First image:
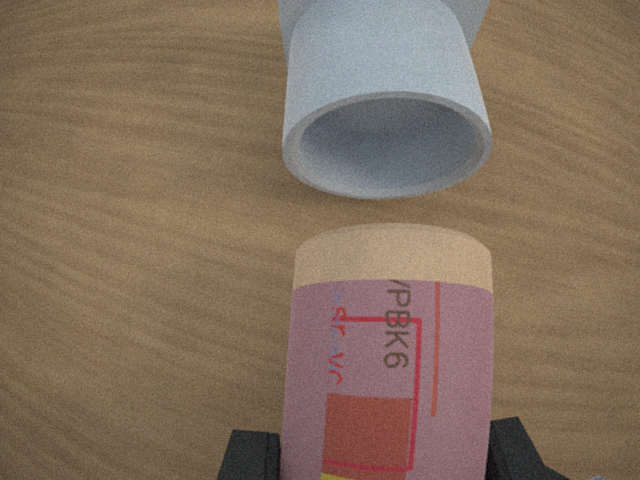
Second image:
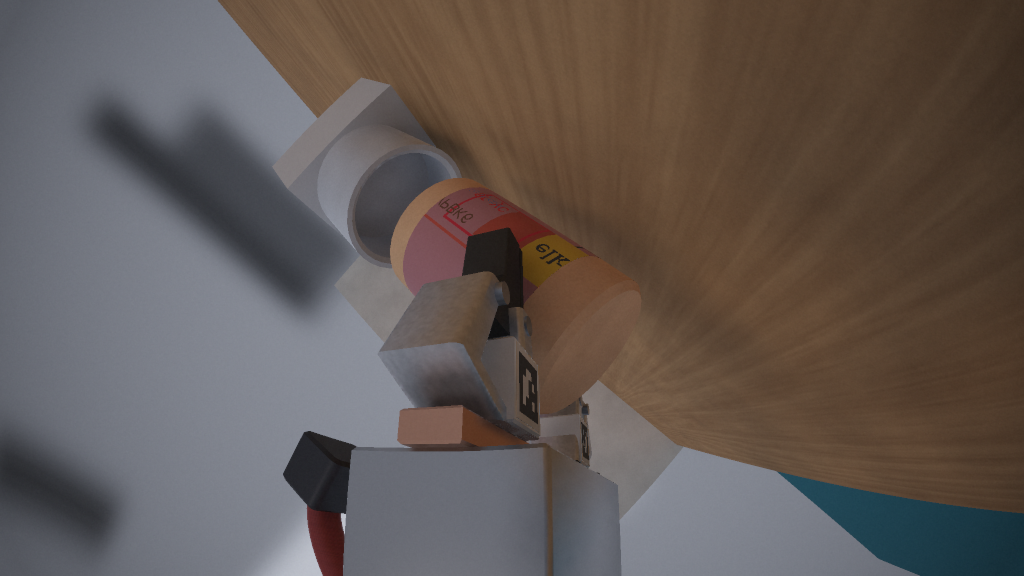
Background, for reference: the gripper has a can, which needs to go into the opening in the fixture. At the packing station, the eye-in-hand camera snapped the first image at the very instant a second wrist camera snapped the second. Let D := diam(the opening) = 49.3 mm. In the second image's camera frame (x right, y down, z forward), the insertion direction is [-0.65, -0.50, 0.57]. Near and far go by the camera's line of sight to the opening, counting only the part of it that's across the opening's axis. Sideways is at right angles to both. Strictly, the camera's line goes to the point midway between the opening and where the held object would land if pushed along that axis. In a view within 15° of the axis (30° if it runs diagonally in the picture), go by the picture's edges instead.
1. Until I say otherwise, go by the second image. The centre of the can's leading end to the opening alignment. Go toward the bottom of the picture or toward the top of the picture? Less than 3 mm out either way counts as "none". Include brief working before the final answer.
Leading end at (442, 234), opening at (409, 209)
Gap along the axis ≈ 26.8 mm
Pushed straight in, it lands at (409, 209)
Its miss has a component of 0.2 px toward the top of the picture
Scale that way ≈ 2.32 px/mm
Offset = 0.2 / 2.32 = 0.1 mm
Answer: none
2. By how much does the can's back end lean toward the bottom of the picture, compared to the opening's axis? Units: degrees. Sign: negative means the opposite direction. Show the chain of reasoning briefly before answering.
Leading end at (442, 234)
50 mm back along its center line: (532, 305)
If it were straight, that would be at (530, 301)
The difference has a component of 2.8 px toward the bottom of the picture
At about 3.2 px/mm, that's 2.8 / 3.2 = 0.9 mm
Its back end leans asin(0.9 / 50) = 1° that way, so its leading end points toward the top of the picture
Answer: 1
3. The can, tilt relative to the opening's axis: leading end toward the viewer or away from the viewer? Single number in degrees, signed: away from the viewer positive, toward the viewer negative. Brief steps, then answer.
Leading end at (442, 234)
50 mm back along its center line: (532, 305)
If it were straight, that would be at (530, 301)
The difference has a component of 4.1 px away from the viewer
At about 1.67 px/mm, that's 4.1 / 1.67 = 2.5 mm
Its back end leans asin(2.5 / 50) = 3° that way, so its leading end points toward the viewer
Answer: -3
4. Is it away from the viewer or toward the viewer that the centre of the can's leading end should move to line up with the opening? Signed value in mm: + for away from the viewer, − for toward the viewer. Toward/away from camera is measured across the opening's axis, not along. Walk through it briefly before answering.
The second image: leading end at (442, 234), opening at (409, 209)
The first image: leading end at (393, 253), opening at (388, 158)
Let g be the gap along the axis, d the offset away from the second image's camera, and s the offset downward in the second image
s ≈ -0.1 mm
In the second image it looks 16.2 mm out along the axis: 0.6 g + 0.8 d = 16.2
In the first image it looks 23.5 mm out along the axis: 0.87 g - 0.02 d - 0.49 s = 23.5
Solving: g = 27.0 mm, d = 0.0 mm
Answer: 0.0
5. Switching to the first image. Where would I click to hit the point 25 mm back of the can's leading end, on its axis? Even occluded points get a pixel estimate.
(390, 355)
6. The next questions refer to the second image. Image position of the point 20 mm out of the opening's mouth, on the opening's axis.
(433, 227)
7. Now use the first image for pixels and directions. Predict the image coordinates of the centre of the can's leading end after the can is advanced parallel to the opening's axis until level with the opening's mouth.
(387, 158)
